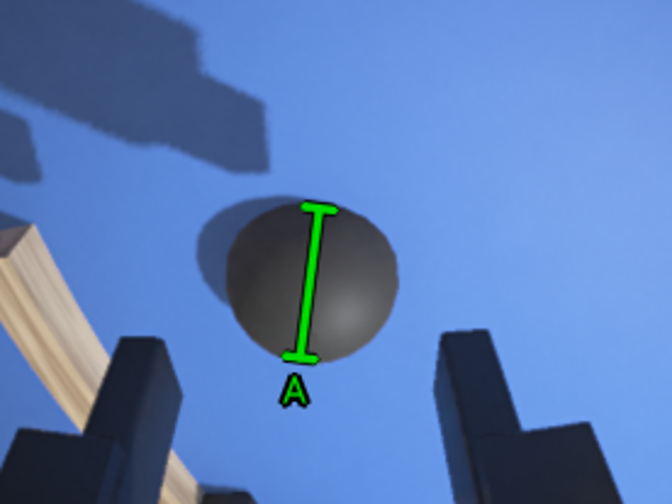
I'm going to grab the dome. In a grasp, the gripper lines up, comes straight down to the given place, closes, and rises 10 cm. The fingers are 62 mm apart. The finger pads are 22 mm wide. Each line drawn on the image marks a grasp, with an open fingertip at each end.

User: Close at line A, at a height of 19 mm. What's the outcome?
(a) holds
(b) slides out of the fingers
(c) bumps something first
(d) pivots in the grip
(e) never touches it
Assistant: c
